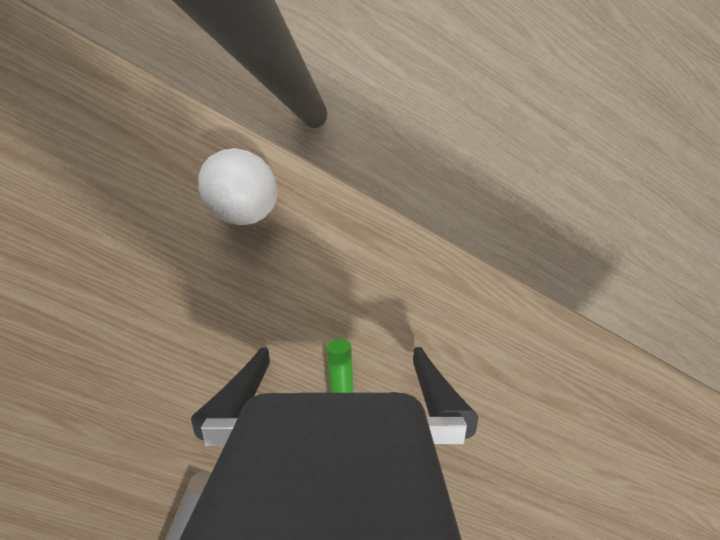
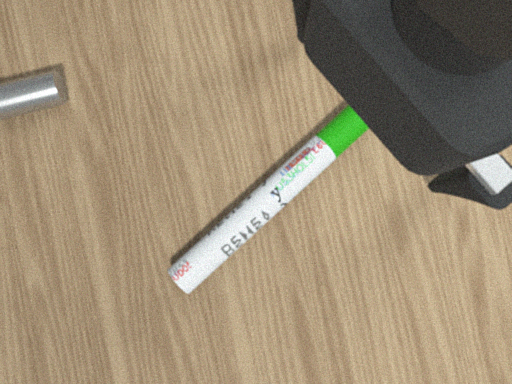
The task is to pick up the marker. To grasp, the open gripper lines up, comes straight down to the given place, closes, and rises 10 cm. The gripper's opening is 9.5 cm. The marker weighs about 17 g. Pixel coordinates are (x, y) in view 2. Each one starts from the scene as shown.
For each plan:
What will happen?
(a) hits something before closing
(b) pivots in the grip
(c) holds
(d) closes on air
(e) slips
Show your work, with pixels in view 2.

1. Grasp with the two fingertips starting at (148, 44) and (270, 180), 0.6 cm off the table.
Way in: a finger hits the marker at (282, 178).
Answer: a

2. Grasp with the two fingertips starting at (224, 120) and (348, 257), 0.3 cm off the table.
Way in: clear.
The fingers overlap it by 1.3 cm from their tips.
Width at the pads: 1.5 cm
Once gripped, the pads press on it head-on.
Weight: about 17 g
Center of mass: (282, 186), 0.1 cm horizontally from the middle of where it's gripped
The pads can hold that.
Answer: c
